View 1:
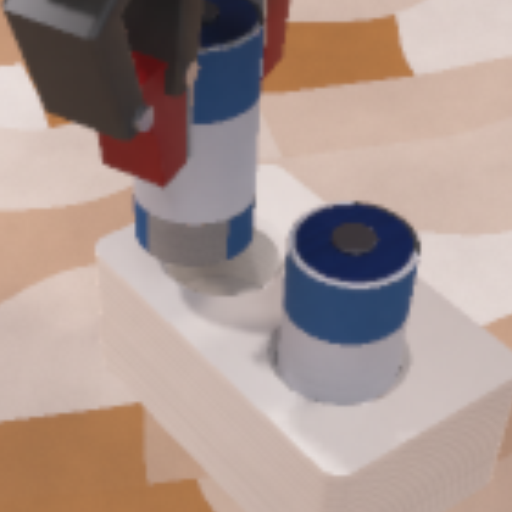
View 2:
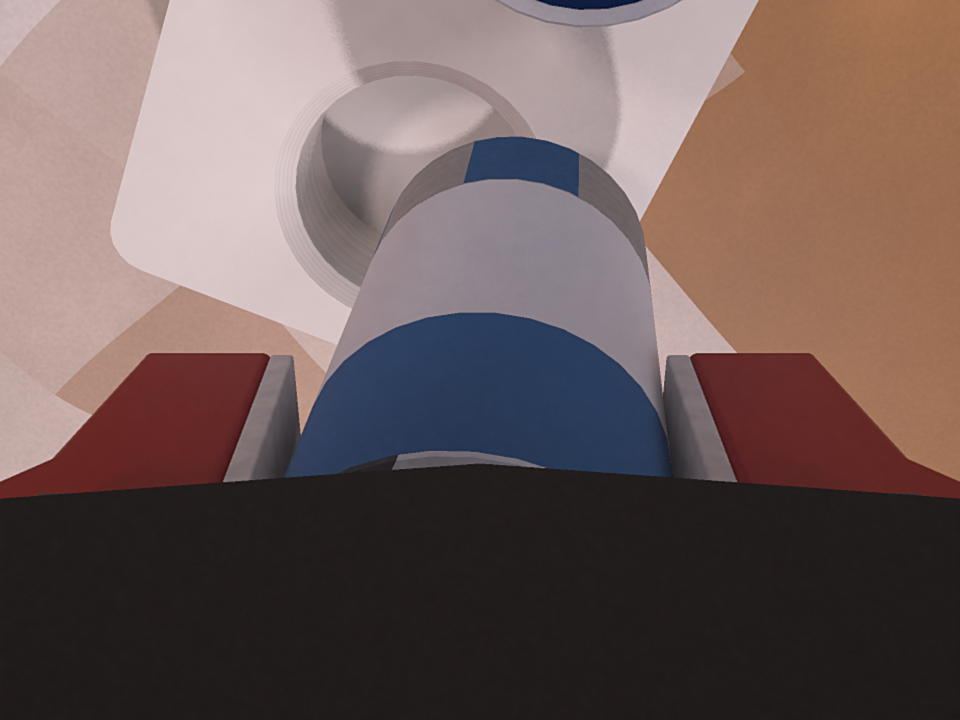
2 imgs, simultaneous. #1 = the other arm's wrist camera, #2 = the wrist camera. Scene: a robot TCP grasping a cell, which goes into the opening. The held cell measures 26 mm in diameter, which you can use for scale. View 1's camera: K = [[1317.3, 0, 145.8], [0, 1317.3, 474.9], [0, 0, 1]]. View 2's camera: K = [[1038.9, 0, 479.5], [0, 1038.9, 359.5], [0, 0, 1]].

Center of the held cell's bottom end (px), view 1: x=194, y=231
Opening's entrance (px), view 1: x=222, y=251
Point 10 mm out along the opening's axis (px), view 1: x=223, y=216
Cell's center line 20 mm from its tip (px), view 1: x=194, y=152
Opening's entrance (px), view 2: x=412, y=201
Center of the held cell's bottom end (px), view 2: x=513, y=261
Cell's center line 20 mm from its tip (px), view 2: x=499, y=366
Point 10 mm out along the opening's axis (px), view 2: x=404, y=236
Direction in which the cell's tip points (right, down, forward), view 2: [0.09, -0.52, 0.85]
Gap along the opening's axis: 13 mm
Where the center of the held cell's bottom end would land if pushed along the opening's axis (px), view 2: x=514, y=212
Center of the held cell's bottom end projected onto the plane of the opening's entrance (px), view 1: x=193, y=277

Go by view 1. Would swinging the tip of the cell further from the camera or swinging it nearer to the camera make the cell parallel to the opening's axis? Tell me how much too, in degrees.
4° further

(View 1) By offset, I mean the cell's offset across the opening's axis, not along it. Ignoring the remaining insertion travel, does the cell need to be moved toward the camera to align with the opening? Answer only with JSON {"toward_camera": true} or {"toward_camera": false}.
{"toward_camera": false}

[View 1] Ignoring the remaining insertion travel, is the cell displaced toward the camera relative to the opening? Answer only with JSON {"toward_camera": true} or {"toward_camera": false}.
{"toward_camera": true}
